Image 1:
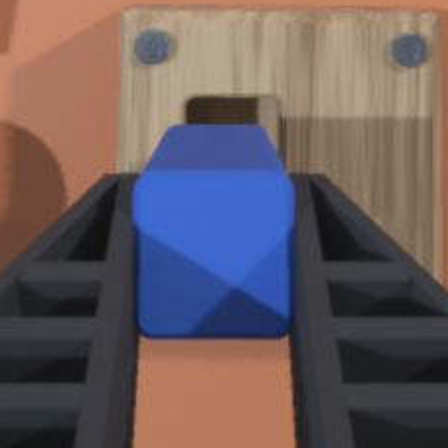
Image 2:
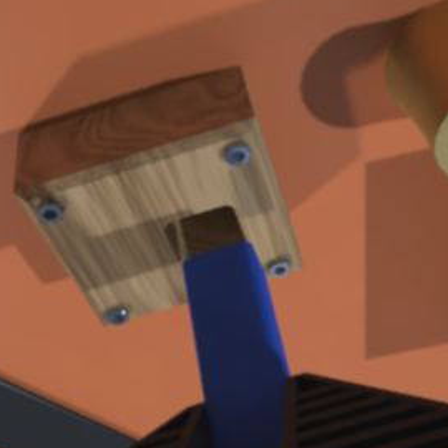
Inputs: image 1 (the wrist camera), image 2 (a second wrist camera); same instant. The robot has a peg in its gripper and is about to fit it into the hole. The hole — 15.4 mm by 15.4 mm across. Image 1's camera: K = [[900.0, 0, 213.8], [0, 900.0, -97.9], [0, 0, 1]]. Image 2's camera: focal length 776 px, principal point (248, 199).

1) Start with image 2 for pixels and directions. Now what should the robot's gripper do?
Swing the peg's back end 5° toward the camera, pivoting on its tip. Shift the peg 2.3 mm left and 2.3 mm away from the camera. Then push it straight in.
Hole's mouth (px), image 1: (232, 147)
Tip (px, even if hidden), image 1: (215, 178)
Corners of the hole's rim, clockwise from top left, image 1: (183, 97), (282, 98), (282, 198), (182, 197)
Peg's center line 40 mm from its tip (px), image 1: (214, 241)
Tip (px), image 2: (224, 268)
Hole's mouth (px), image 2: (208, 238)
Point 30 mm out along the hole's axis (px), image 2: (227, 349)
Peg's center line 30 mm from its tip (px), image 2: (251, 397)
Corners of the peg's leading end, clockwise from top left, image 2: (183, 259), (247, 239), (262, 275), (202, 294)
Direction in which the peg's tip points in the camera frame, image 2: [-0.19, -0.73, 0.65]
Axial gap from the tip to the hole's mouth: 11.4 mm
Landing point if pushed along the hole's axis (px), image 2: (217, 229)
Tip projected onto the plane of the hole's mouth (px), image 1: (215, 159)
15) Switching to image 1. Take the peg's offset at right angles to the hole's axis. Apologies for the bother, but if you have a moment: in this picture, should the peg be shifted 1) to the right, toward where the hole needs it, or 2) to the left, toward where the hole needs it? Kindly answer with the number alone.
1
